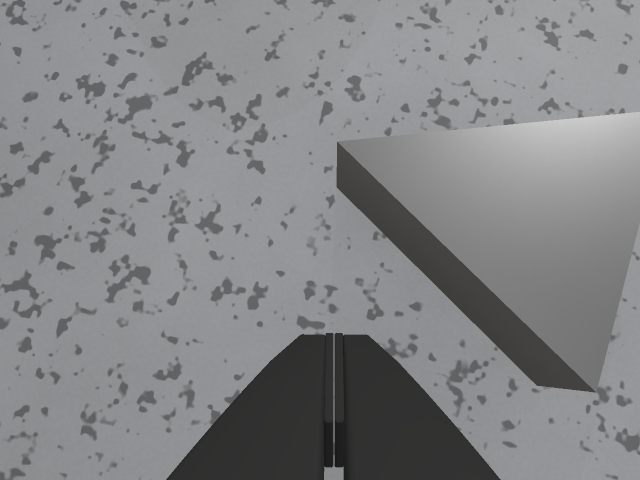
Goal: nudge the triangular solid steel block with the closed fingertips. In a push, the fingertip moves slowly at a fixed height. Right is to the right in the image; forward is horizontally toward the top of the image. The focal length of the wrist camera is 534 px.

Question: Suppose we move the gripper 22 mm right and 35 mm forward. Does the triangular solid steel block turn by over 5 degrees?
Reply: Yes.
